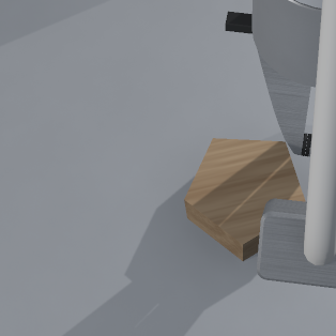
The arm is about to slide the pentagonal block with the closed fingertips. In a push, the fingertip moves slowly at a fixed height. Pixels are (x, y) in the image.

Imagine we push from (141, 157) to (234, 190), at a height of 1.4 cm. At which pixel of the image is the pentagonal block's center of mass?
(246, 194)

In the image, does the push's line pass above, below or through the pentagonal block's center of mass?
Through it

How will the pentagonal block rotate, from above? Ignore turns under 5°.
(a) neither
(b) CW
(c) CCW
a
